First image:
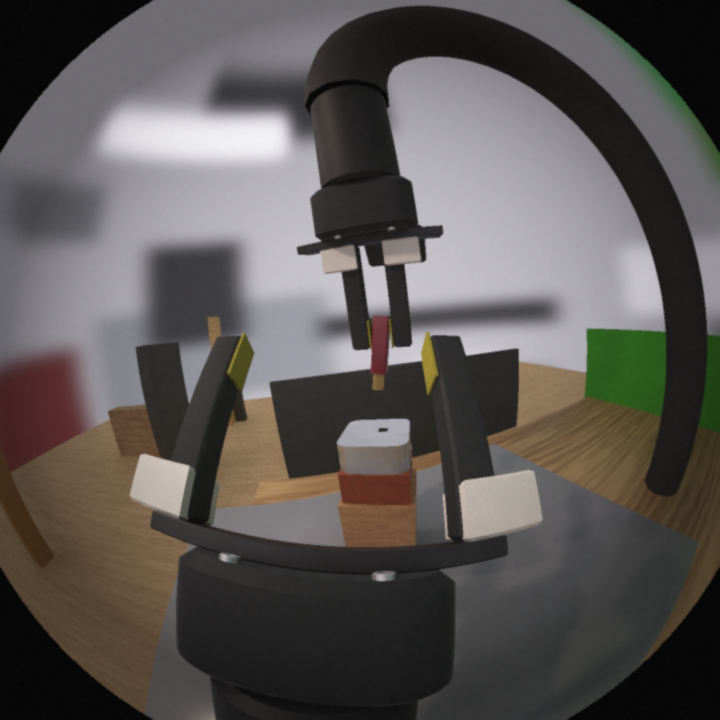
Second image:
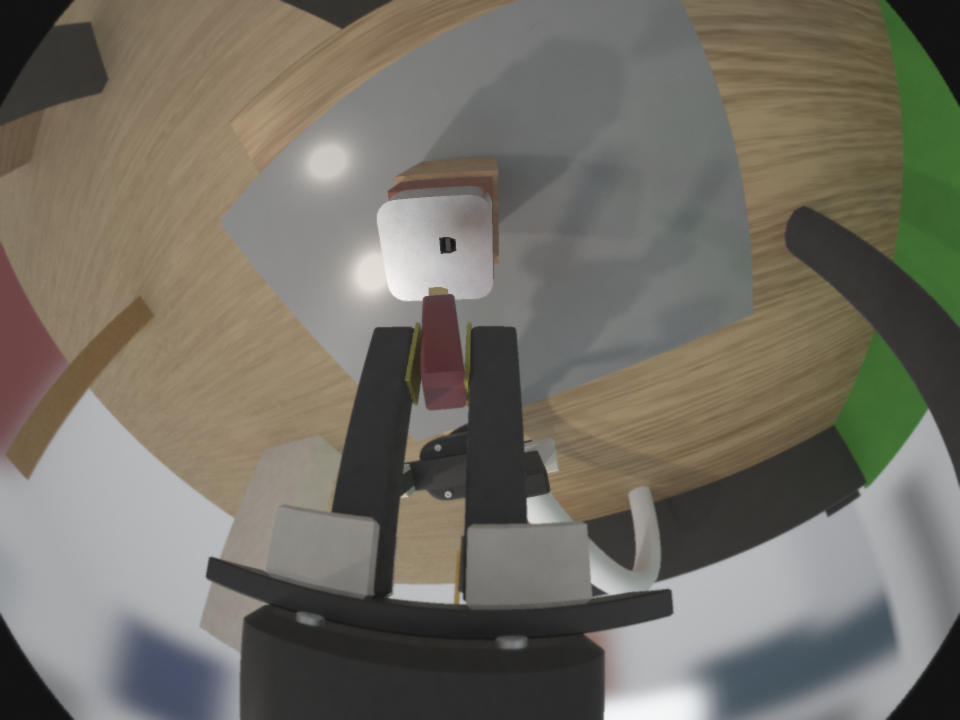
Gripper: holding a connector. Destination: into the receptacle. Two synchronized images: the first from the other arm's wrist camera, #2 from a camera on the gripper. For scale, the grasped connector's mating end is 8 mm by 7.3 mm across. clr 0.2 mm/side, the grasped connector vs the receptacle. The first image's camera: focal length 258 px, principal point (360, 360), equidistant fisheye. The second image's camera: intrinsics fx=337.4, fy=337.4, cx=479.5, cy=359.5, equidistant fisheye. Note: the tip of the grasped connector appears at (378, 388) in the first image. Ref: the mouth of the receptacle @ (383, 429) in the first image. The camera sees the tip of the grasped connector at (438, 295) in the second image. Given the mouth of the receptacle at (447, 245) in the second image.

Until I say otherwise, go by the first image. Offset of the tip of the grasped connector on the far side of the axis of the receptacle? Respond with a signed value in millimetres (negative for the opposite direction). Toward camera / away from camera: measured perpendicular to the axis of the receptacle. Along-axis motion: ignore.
-7.4

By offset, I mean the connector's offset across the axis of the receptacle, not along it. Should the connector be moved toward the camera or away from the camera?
away from the camera

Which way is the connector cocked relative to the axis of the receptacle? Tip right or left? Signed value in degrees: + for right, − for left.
-8.8

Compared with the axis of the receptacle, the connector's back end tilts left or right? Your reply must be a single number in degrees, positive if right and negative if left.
8.8
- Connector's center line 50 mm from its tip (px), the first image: (382, 320)
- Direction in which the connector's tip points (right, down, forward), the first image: [-0.05, 0.99, 0.15]
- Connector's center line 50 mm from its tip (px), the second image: (443, 383)
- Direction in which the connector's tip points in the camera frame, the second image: [-0.13, -0.62, 0.77]
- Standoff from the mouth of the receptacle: 36.6 mm
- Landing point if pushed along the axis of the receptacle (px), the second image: (448, 259)
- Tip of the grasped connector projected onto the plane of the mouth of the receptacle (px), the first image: (382, 433)

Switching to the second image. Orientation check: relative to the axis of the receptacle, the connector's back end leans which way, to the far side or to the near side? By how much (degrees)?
Near side, 3.3°

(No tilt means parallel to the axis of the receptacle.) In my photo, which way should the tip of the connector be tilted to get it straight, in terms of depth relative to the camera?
Toward the camera

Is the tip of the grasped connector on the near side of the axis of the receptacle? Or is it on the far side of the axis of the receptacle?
Far side

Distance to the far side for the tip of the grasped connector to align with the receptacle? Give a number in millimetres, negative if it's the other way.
-7.1
